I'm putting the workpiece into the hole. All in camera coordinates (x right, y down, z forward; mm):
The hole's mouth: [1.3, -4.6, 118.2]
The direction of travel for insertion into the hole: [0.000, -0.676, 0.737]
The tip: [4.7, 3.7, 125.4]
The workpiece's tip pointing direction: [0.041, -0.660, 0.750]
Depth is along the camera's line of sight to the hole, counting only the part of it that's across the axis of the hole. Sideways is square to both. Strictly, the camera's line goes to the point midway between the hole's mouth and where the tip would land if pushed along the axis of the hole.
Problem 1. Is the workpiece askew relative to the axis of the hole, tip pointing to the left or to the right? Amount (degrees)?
2.3° right
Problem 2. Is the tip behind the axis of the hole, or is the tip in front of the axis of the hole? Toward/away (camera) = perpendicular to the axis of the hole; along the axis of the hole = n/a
behind
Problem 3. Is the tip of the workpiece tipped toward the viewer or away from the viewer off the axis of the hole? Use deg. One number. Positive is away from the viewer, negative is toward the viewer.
1.2
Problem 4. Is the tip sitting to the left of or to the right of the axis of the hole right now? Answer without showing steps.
right
